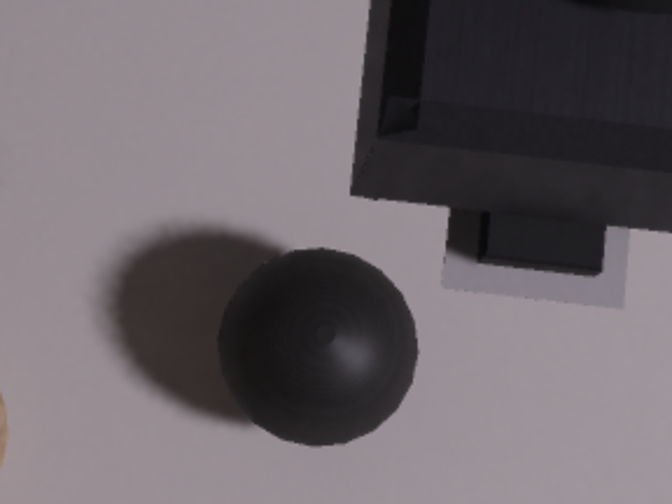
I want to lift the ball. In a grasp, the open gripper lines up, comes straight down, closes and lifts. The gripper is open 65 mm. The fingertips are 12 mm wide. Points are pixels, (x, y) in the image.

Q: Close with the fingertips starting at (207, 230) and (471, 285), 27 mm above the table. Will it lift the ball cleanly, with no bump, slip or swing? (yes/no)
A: no
